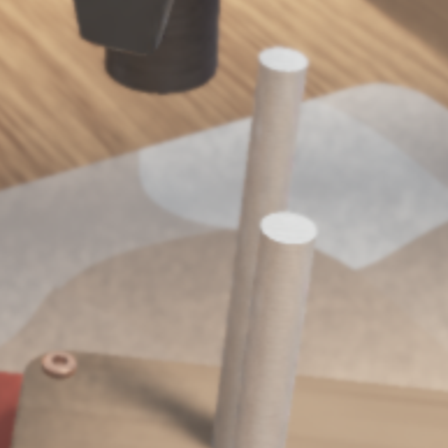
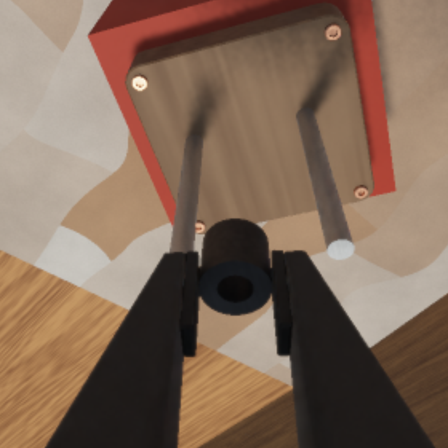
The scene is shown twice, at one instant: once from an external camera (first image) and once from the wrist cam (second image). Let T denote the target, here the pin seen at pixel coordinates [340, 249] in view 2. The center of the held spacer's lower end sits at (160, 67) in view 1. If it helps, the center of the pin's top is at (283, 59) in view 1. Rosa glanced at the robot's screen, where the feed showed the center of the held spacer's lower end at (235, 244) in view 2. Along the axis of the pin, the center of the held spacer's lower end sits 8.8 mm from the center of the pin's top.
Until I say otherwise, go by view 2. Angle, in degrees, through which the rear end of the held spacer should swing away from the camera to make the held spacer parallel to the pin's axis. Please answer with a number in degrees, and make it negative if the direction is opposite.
+3
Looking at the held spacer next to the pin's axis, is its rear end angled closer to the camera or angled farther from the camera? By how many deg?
3 degrees closer
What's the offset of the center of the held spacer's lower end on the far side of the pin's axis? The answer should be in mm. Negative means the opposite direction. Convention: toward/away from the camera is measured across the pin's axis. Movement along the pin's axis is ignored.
-14.0
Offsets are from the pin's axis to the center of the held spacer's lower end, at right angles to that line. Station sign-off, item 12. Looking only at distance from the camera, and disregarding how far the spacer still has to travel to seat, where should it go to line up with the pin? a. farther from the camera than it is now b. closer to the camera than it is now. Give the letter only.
a
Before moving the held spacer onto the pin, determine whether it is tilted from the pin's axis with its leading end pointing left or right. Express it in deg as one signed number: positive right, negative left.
0
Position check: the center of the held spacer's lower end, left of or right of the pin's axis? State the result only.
left
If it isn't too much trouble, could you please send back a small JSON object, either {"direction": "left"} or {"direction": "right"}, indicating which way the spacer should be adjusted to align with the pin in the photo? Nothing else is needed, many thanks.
{"direction": "right"}
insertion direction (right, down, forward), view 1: [-0.04, 0.88, 0.47]
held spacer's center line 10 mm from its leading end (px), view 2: (235, 277)
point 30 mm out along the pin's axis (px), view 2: (371, 364)
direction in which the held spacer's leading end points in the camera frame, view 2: [0.01, -0.49, 0.87]
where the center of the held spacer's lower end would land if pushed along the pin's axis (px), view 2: (235, 217)
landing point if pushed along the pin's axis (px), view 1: (154, 129)
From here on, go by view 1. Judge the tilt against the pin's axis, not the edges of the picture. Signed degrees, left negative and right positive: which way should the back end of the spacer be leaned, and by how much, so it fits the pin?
+3°
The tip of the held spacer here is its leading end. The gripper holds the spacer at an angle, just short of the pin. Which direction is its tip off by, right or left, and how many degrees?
Right, 3 degrees
